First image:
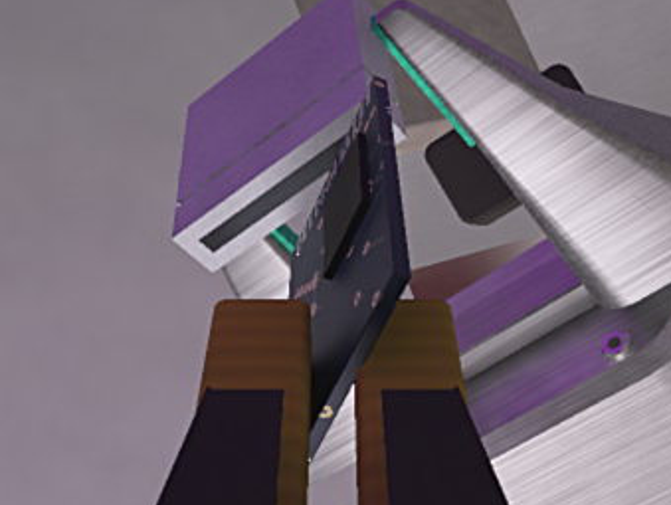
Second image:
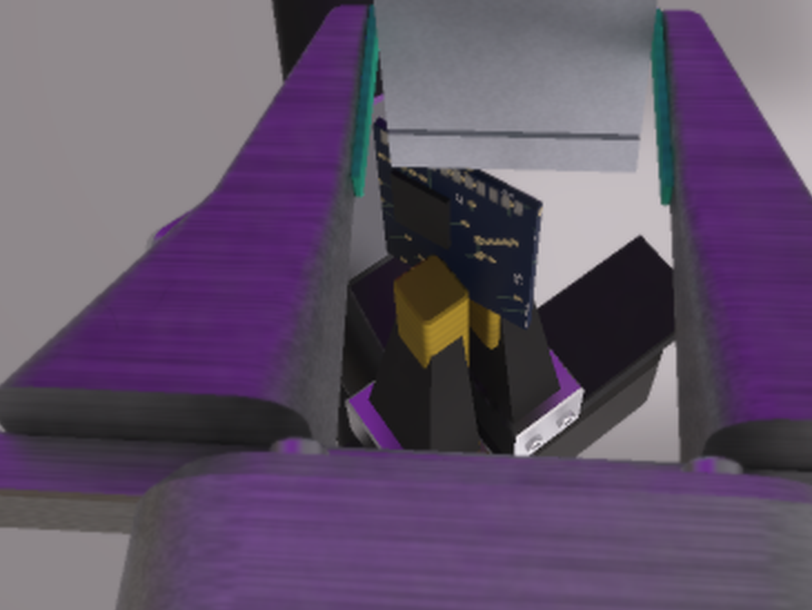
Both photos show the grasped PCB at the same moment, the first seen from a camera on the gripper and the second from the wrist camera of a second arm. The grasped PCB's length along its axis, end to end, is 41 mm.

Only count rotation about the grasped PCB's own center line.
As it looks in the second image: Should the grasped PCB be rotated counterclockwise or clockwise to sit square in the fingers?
Clockwise

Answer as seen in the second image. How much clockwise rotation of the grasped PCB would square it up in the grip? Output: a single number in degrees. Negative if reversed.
22

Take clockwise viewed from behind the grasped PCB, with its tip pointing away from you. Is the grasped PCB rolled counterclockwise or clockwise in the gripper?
Clockwise

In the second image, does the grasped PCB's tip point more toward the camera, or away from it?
Toward

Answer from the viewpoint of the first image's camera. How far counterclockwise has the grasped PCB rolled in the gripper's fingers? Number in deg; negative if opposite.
-22
